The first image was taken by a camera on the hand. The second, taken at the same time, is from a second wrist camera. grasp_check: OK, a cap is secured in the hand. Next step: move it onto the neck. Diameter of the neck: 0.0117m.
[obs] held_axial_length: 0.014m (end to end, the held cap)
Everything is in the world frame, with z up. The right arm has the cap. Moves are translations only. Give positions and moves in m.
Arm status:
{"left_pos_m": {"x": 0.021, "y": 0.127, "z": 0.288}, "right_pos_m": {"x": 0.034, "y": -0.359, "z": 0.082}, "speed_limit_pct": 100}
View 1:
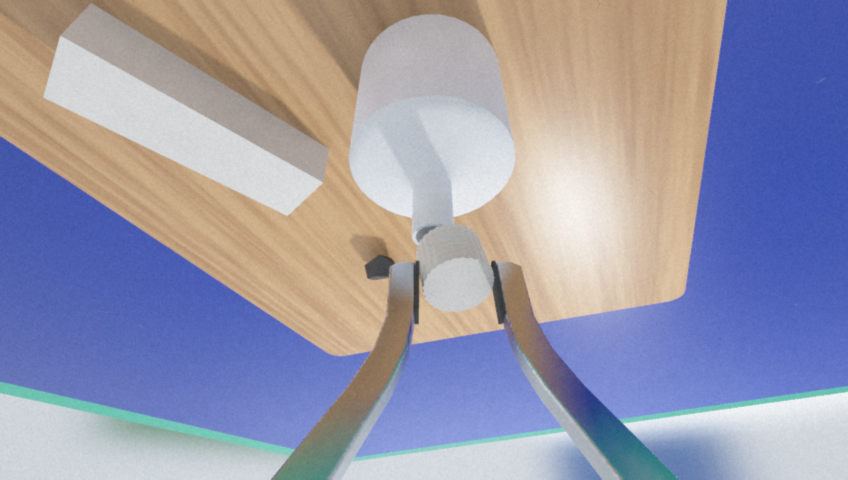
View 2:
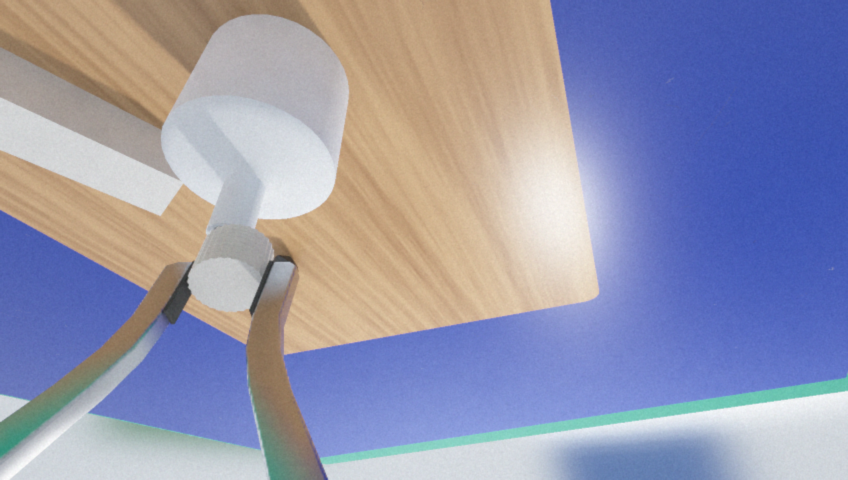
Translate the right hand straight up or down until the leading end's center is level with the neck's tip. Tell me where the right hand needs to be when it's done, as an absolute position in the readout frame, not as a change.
{"x": 0.034, "y": -0.359, "z": 0.077}
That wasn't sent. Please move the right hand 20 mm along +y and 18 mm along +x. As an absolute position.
{"x": 0.052, "y": -0.339, "z": 0.082}
